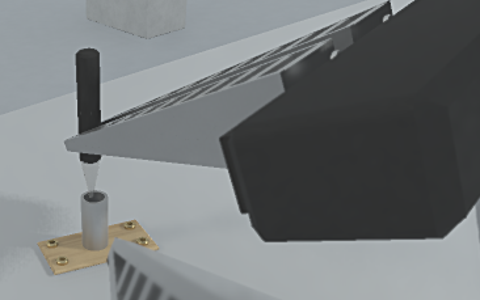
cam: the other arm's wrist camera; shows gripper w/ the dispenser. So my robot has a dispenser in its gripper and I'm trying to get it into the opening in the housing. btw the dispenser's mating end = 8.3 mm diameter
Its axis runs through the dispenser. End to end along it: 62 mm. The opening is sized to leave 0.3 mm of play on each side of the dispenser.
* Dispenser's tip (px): [91, 196]
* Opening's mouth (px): [94, 197]
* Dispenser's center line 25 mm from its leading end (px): [89, 142]
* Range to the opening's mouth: 27.1 cm
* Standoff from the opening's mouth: 0 mm
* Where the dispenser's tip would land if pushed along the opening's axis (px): [91, 197]
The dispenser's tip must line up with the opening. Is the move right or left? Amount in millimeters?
1 mm right
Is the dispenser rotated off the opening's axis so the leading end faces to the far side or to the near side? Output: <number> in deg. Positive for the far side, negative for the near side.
0
